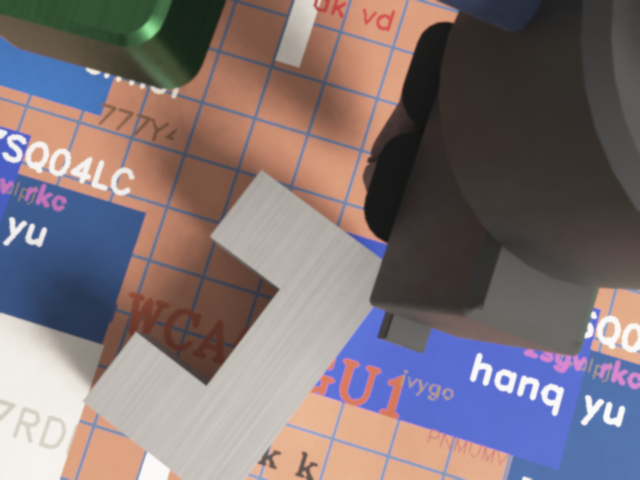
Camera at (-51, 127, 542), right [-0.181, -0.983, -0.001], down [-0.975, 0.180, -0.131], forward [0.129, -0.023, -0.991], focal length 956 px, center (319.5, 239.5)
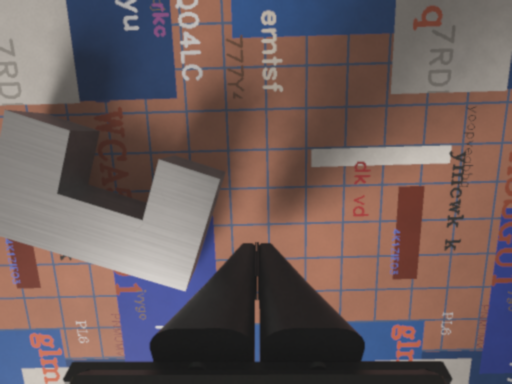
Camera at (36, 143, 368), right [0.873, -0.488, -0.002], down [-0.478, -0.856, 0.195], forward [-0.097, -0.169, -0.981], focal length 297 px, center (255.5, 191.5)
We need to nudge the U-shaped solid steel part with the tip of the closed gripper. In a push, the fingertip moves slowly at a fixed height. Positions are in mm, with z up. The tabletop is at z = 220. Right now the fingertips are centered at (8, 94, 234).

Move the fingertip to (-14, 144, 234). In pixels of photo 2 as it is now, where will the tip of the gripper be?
(161, 184)

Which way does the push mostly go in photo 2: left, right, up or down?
left

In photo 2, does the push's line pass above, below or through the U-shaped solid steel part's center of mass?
Above it

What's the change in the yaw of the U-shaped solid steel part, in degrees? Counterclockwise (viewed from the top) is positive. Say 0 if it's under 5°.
15
